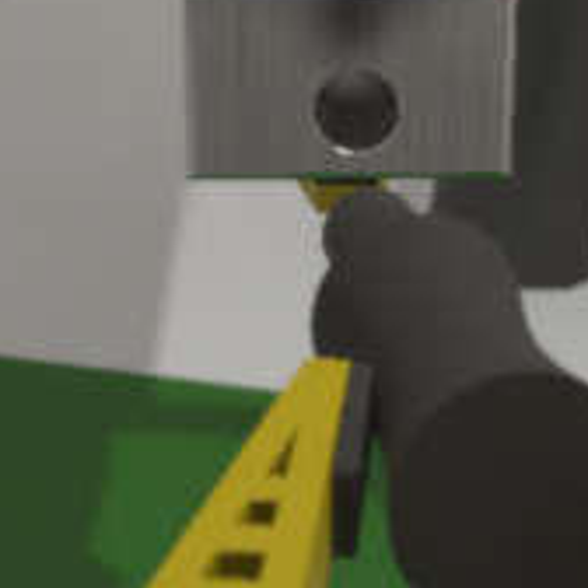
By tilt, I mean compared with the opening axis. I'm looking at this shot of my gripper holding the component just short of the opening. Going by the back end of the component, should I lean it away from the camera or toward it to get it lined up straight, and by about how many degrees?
Away from the camera, 5°
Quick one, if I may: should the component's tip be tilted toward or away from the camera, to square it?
Toward
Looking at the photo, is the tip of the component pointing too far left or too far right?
It's pointing too far left.
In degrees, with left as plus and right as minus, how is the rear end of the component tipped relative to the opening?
-8°
